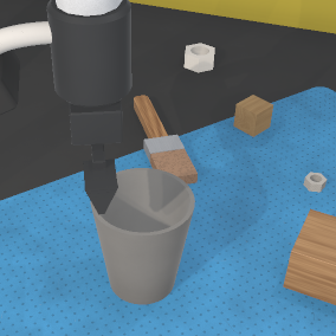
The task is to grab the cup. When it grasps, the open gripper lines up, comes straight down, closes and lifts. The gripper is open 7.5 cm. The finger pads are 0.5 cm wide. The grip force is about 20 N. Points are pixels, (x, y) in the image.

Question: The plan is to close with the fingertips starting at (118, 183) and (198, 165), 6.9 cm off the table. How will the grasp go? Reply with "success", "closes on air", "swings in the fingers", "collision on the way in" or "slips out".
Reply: closes on air
